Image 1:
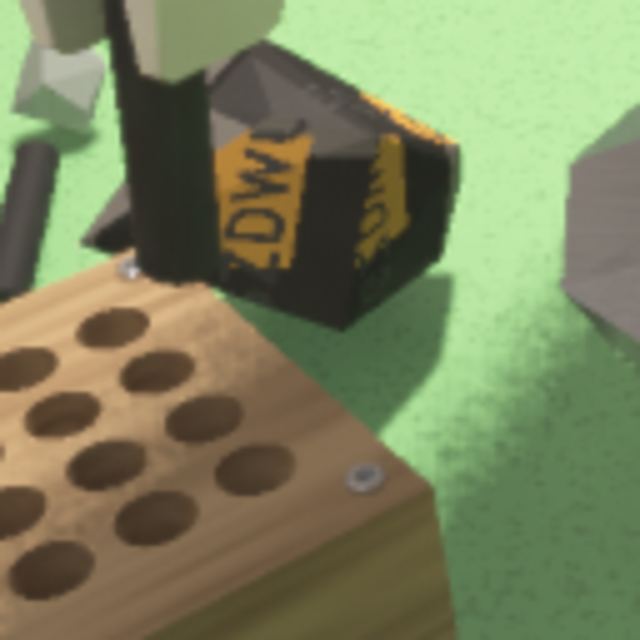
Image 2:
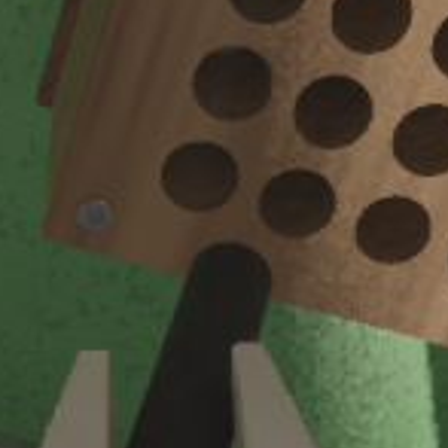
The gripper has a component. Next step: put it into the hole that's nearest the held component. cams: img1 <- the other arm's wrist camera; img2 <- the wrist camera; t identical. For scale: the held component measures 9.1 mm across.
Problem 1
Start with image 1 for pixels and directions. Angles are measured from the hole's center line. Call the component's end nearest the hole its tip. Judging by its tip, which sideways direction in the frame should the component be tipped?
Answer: Right
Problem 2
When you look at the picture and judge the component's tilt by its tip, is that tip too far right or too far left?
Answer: The tip is too far left.
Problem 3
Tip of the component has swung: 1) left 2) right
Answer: 1
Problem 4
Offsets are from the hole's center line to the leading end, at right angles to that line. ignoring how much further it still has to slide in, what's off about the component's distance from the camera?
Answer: it's too far
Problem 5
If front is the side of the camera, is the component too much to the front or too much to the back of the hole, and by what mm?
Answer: Too much to the back, 0.8 mm.
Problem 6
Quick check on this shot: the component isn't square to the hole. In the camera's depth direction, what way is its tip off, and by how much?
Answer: Away from the camera, 9.7°
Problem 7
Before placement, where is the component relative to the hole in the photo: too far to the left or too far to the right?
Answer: It's too far to the left.
